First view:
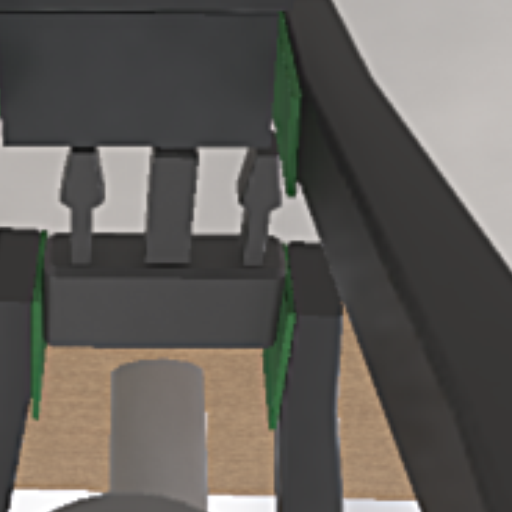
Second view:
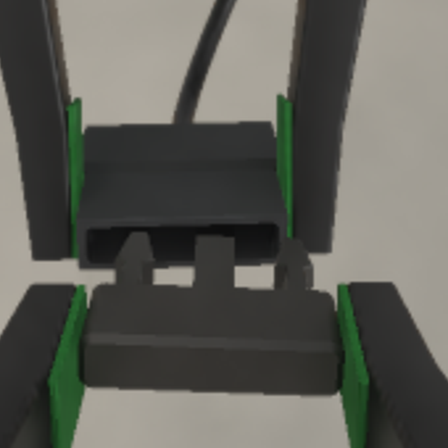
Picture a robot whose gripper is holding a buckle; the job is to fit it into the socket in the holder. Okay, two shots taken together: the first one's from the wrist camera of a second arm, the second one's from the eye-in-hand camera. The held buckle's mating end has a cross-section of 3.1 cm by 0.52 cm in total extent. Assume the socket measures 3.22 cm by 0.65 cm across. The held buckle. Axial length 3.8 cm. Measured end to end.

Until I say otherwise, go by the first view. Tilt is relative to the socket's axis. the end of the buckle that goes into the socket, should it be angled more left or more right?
left

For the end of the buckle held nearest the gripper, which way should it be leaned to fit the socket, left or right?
right

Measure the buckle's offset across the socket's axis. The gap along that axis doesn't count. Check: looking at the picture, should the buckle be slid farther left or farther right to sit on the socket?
Farther left
